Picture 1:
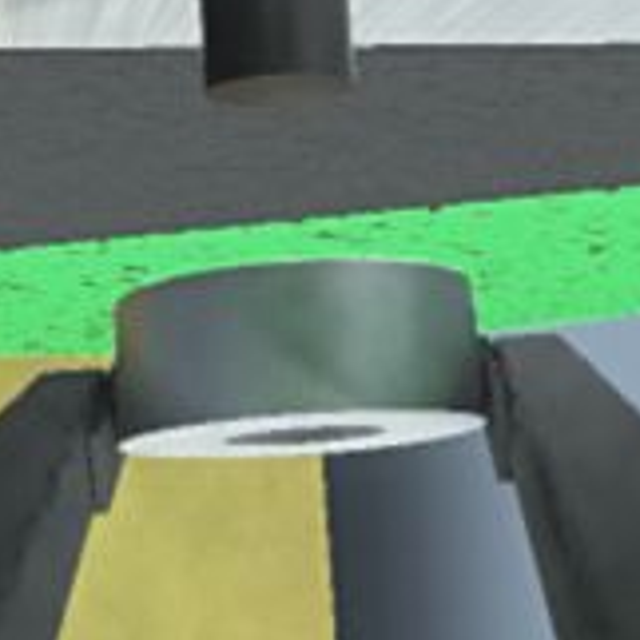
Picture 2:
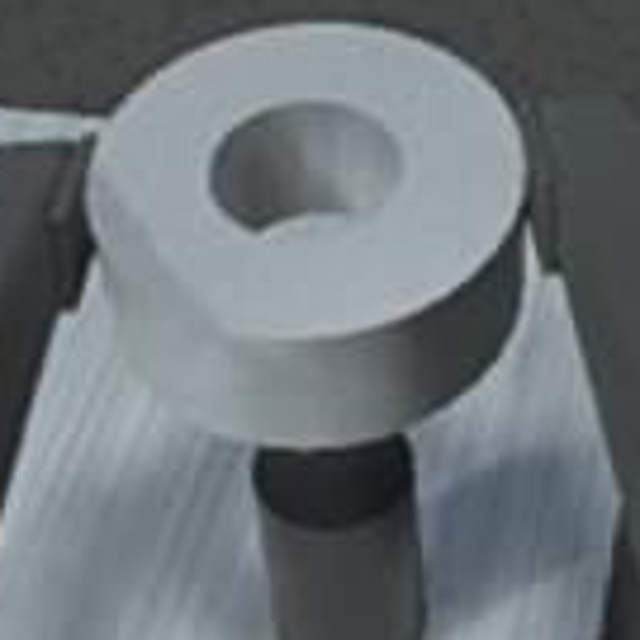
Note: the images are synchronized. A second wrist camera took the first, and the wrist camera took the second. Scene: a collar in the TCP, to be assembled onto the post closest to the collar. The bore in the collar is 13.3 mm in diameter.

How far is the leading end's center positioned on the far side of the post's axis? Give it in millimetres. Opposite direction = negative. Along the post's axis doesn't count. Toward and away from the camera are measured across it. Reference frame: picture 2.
2.9

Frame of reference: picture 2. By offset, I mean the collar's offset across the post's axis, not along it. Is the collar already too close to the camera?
No

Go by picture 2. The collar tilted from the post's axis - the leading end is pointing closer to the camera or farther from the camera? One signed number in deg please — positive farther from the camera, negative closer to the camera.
5

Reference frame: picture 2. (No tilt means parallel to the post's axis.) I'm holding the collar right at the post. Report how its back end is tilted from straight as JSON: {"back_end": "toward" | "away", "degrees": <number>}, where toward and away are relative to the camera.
{"back_end": "toward", "degrees": 5}
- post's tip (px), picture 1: (280, 91)
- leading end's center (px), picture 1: (294, 294)
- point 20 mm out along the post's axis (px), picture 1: (298, 335)
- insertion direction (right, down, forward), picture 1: [-0.08, -0.99, 0.09]
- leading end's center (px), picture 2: (318, 281)
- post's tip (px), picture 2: (333, 466)
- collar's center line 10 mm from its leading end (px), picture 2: (307, 185)
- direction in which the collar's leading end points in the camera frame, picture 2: [0.04, 0.74, 0.68]
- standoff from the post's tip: 16.4 mm
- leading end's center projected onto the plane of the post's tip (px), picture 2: (334, 437)
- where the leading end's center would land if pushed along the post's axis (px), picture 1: (280, 98)

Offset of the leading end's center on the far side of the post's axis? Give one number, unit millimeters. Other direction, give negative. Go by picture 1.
2.9
